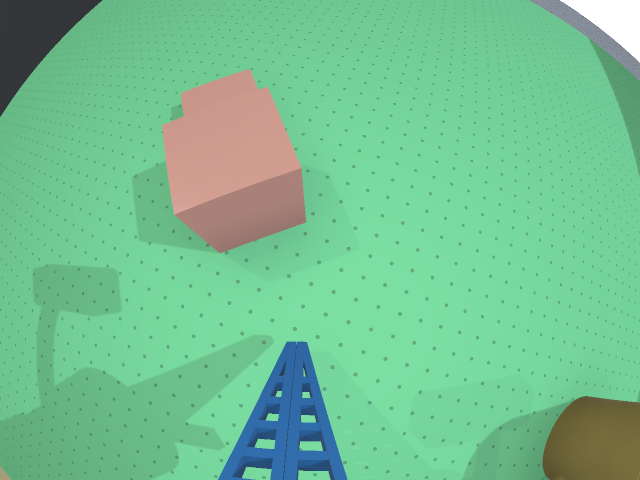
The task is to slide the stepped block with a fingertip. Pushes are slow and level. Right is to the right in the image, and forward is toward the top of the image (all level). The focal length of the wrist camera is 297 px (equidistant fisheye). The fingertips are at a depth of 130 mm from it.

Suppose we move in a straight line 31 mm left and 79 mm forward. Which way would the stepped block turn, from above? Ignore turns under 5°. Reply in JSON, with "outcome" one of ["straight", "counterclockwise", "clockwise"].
{"outcome": "straight"}

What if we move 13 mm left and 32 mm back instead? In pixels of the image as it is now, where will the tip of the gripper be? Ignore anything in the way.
[268, 410]

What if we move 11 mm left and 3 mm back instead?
[272, 350]
